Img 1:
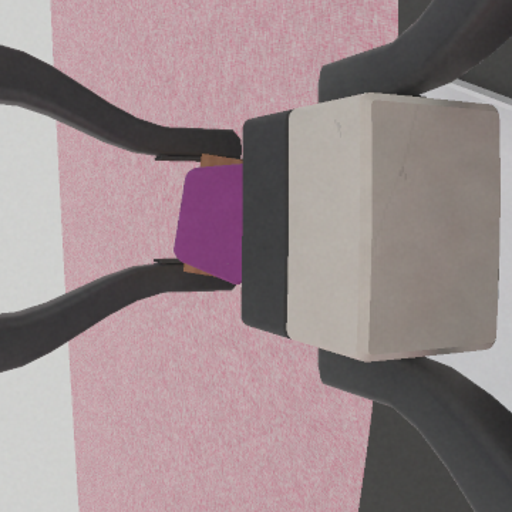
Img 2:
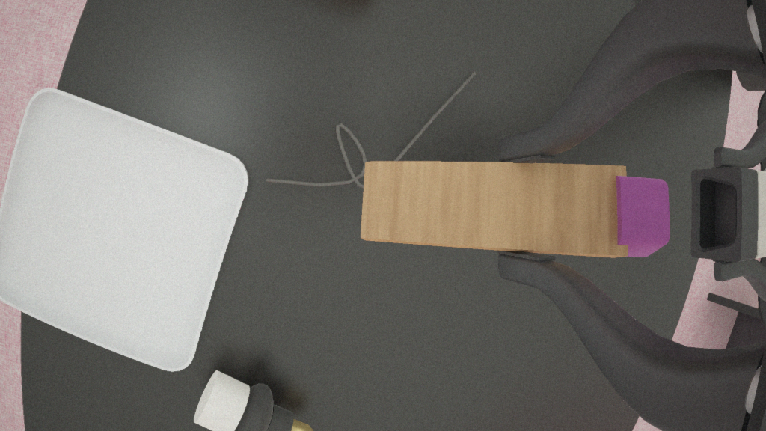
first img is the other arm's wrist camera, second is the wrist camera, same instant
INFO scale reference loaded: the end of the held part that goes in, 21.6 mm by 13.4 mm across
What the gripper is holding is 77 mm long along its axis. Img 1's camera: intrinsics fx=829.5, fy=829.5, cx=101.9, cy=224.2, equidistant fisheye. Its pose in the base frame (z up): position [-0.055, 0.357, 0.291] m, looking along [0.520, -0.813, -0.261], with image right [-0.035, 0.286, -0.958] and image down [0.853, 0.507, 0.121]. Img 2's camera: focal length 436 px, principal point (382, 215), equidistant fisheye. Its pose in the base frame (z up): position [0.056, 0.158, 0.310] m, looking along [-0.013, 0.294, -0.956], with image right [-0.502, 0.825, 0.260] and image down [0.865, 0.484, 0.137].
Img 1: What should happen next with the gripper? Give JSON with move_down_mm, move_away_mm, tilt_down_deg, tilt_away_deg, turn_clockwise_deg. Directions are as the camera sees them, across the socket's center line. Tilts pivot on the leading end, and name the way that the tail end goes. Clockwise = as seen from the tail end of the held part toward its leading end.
{"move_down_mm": -0.1, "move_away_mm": 0.0, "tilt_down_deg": 3, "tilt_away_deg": -22, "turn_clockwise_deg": 8}
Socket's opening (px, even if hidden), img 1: (306, 222)
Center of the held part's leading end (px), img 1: (217, 219)
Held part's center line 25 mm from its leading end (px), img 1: (213, 212)
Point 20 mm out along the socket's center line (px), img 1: (245, 220)
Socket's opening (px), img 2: (716, 214)
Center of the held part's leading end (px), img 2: (657, 214)
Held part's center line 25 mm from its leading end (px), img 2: (571, 210)
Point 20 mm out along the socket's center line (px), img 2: (681, 214)
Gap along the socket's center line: 32 mm
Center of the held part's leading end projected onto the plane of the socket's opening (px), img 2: (715, 214)
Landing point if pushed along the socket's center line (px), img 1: (306, 223)

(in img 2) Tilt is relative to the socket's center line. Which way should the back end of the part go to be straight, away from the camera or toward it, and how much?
Toward the camera, 22 degrees.

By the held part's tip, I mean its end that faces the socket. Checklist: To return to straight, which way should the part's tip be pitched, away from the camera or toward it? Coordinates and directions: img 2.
The tip should be pitched 22° away from the camera.
